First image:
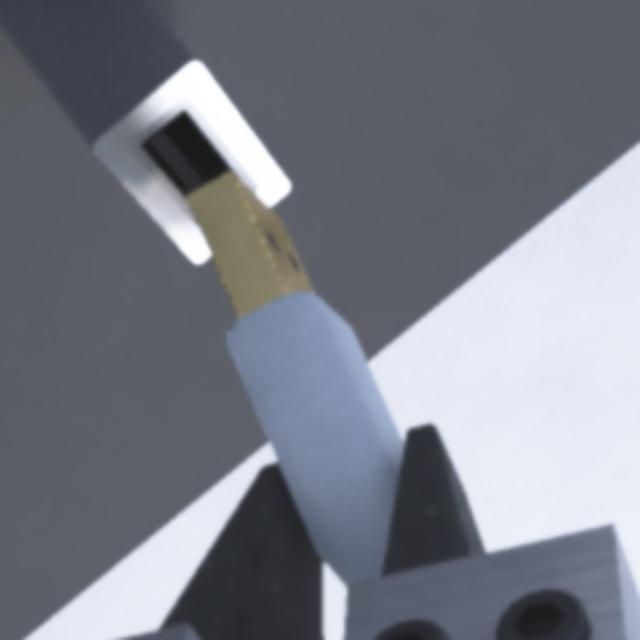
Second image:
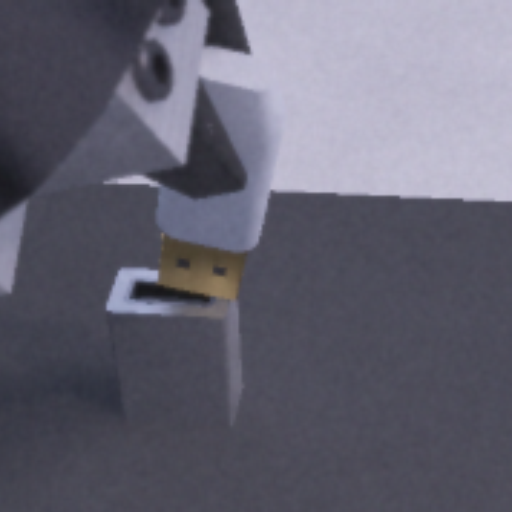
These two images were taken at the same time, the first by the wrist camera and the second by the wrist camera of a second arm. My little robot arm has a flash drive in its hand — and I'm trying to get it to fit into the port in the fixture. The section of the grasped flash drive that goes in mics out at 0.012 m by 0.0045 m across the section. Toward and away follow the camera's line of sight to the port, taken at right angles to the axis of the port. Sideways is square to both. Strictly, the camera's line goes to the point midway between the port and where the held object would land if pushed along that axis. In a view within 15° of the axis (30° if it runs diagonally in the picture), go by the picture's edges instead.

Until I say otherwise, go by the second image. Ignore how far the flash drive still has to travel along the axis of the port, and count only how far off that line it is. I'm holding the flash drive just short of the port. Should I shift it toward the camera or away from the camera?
I should shift it away from the camera.

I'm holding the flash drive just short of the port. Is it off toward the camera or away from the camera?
It's off toward the camera.

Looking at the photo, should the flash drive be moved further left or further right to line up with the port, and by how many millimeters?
Further left, 4.2 mm

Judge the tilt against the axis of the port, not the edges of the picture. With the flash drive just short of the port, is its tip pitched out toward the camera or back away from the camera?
Back away from the camera

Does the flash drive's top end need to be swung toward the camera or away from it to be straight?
The top end needs to be swung away from the camera.

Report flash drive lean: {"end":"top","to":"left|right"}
{"end":"top","to":"right"}

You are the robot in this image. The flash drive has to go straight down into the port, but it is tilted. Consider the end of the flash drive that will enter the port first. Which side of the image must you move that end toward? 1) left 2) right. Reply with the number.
2
